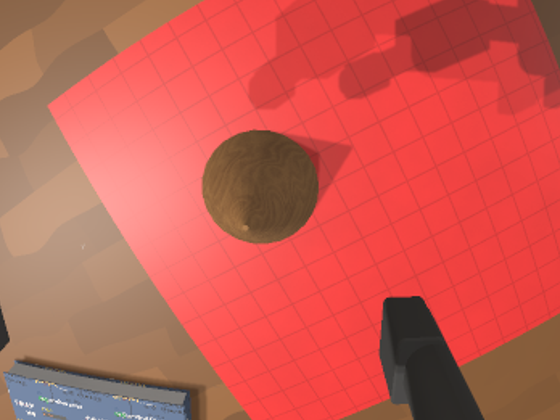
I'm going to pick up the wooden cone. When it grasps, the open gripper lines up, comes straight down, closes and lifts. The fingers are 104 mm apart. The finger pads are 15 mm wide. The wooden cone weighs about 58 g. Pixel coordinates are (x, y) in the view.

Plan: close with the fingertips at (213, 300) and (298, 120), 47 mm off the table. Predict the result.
It's held firmly, and lifts cleanly.
